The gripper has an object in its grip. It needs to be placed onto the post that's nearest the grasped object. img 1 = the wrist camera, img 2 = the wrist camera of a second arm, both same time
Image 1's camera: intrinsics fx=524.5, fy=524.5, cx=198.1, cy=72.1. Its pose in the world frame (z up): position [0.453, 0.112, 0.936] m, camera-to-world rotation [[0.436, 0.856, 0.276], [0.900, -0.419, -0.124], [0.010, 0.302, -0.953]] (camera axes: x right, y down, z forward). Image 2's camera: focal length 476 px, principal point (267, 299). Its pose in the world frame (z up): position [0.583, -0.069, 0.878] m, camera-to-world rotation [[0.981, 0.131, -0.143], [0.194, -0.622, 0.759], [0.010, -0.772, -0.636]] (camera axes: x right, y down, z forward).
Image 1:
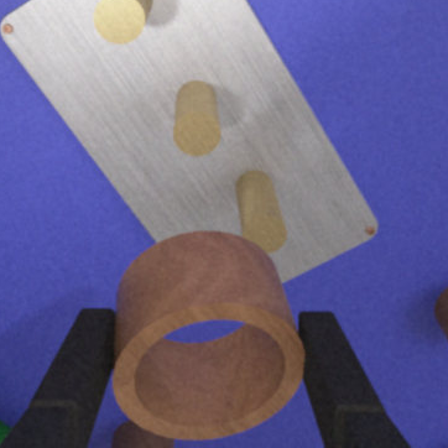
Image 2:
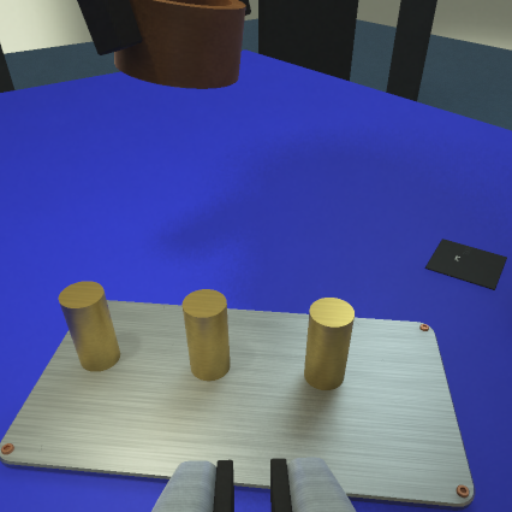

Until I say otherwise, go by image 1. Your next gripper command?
Swing the object's tail end 6 degrees to the left and 5 degrees nearer to the camera, pivoting on its leading end. Then slide it straight on.
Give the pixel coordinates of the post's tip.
(196, 134)
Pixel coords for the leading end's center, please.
(199, 296)
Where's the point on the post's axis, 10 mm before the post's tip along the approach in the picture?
(197, 145)
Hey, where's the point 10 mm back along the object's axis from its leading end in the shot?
(204, 334)
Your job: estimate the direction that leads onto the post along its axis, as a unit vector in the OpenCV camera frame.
[-0.01, -0.30, 0.95]
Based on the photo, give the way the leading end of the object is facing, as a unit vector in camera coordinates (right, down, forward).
[-0.11, -0.39, 0.92]
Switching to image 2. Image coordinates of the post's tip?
(204, 302)
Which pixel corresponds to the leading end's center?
(178, 70)
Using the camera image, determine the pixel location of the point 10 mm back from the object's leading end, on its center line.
(179, 33)
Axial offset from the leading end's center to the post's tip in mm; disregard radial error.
89.9 mm
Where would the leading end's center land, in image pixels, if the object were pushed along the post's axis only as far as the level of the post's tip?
(201, 301)
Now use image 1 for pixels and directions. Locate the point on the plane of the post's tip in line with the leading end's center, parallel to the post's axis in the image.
(196, 130)
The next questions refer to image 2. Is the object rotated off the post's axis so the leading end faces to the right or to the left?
Left
